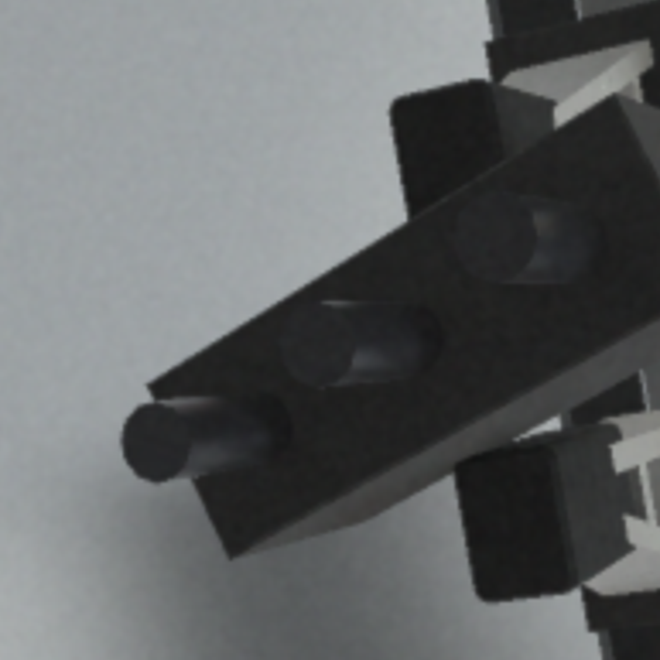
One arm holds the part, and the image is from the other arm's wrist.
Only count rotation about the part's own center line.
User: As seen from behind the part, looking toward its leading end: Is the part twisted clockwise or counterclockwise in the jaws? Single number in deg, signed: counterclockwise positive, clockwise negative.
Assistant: -19

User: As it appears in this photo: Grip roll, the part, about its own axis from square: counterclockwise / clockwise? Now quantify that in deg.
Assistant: Counterclockwise, 19 degrees
